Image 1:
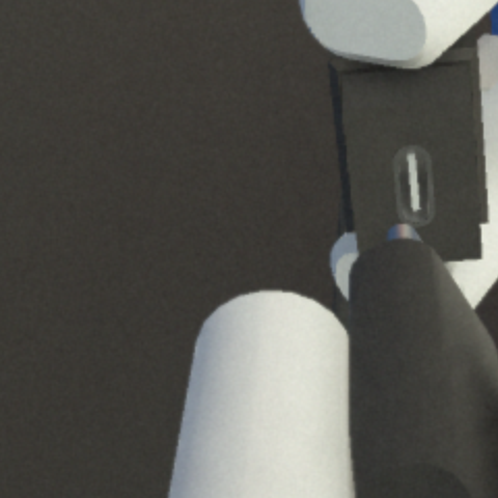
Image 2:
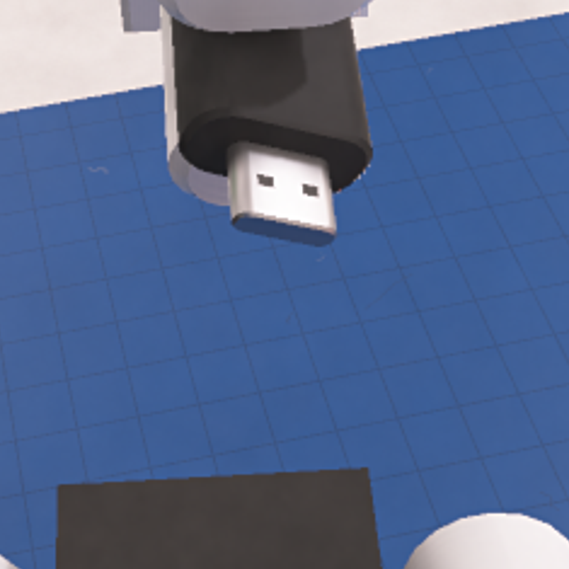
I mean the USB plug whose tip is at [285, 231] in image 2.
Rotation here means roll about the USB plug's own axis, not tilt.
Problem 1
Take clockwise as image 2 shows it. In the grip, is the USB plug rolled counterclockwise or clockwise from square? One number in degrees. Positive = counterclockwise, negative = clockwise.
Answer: -24
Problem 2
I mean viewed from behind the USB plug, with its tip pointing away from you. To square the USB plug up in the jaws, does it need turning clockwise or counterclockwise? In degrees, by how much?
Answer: Clockwise, 24°
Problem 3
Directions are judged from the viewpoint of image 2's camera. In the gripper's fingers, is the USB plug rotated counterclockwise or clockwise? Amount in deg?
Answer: Clockwise, 24°
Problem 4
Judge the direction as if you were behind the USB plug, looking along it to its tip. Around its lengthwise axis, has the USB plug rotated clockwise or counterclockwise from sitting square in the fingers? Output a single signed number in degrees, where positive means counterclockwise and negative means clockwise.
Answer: 24
